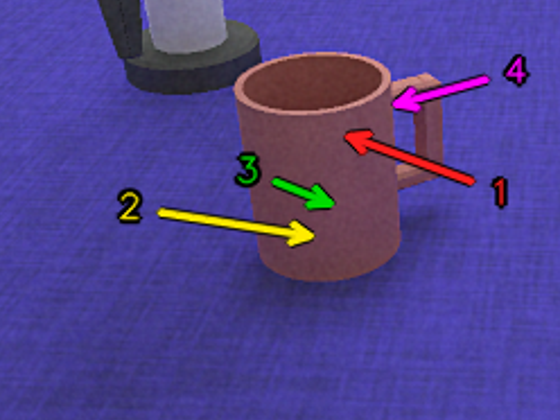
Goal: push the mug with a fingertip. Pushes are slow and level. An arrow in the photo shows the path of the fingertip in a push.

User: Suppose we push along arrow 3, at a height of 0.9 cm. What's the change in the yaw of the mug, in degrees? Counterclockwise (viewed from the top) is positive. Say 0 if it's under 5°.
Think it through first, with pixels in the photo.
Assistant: The push goes from [275, 181] to [329, 203].
In the photo, it goes mostly right.
The center of mass is at [335, 171]. Projected to the push's height, it's at [340, 221].
The push's line passes above the center of mass.
Pushing right, above the center of mass, turns it clockwise.
Answer: -15
